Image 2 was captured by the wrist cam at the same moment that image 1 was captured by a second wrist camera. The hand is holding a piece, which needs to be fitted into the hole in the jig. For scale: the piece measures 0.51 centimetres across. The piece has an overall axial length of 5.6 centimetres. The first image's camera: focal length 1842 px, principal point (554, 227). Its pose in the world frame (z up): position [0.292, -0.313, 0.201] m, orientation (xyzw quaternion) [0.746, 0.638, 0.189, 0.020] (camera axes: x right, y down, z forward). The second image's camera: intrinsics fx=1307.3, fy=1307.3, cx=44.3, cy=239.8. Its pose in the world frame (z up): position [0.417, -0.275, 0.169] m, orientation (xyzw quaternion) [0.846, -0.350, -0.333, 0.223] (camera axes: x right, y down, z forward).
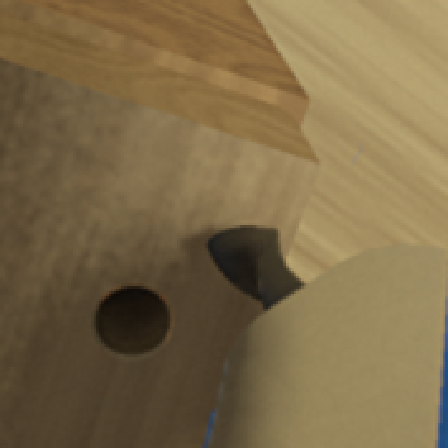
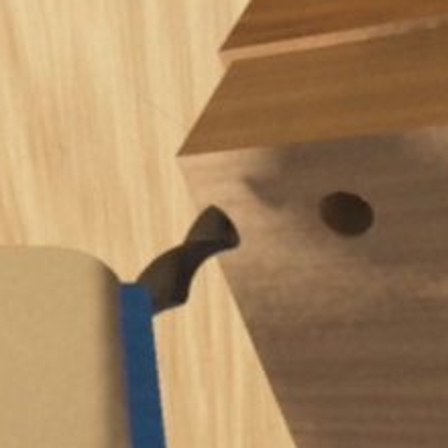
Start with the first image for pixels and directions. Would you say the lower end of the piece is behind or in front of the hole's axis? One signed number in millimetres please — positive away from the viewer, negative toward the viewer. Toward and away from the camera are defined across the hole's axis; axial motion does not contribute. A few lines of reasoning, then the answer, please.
The first image: leading end at (239, 240), hole at (133, 322)
The second image: leading end at (223, 225), hole at (345, 215)
Let g be the gap along the axis, d the offset away from the first image's camera, and s the offset to the right in the first image
s ≈ 9.0 mm
In the first image it looks -4.8 mm out along the axis: 0.32 g + 0.94 d - 0.09 s = -4.8
In the second image it looks 5.5 mm out along the axis: 0.65 g - 0.69 d - 0.32 s = 5.5
Solving: g = 6.2 mm, d = -6.3 mm
Final answer: -6.3
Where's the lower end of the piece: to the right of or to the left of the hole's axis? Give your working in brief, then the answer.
Leading end at (239, 240), hole at (133, 322)
Gap along the axis ≈ 6.2 mm
Pushed straight in, it lands at (231, 218)
Its miss has a component of 120.0 px to the right
Scale that way ≈ 13.38 px/mm
Offset = 120.0 / 13.38 = 9.0 mm
Final answer: right
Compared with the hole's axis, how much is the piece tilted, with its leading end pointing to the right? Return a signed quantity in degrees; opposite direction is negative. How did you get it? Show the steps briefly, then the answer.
Leading end at (239, 240)
10 mm back along its center line: (286, 290)
If it were straight, that would be at (254, 281)
The difference has a component of 30.3 px to the right
At about 14.8 px/mm, that's 30.3 / 14.8 = 2.0 mm
Its tail end leans asin(2.0 / 10) = 12° that way, so its leading end points to the left
Final answer: -12
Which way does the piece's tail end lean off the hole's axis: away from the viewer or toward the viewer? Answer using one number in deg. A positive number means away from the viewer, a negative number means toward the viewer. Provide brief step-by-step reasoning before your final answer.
Leading end at (239, 240)
10 mm back along its center line: (286, 290)
If it were straight, that would be at (254, 281)
The difference has a component of 17.2 px away from the viewer
At about 13.87 px/mm, that's 17.2 / 13.87 = 1.2 mm
Its tail end leans asin(1.2 / 10) = 7° that way, so its leading end points toward the viewer
Final answer: 7
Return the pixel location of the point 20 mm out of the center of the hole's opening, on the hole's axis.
(146, 418)
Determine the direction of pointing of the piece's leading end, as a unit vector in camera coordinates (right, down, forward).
[-0.46, -0.33, 0.82]
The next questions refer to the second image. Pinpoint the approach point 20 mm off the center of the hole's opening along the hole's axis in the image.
(290, 345)
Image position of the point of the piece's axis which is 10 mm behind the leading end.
(183, 267)
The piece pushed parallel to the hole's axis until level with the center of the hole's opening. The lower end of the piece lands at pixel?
(242, 190)
